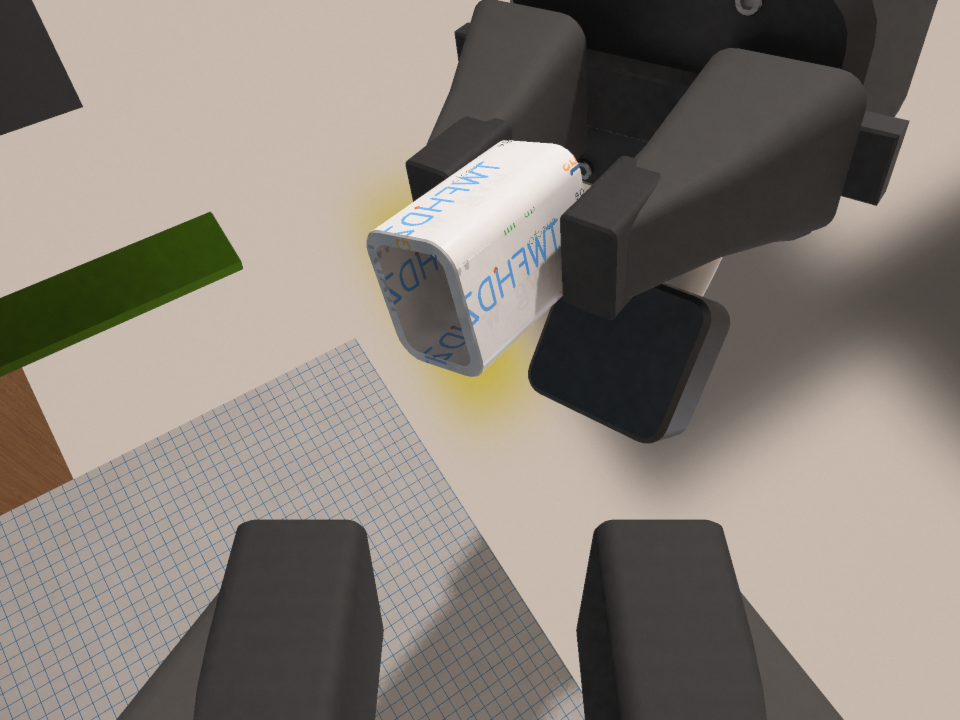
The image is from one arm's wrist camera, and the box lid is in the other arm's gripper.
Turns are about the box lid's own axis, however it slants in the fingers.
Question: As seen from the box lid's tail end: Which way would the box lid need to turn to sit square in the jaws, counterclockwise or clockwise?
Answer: Counterclockwise
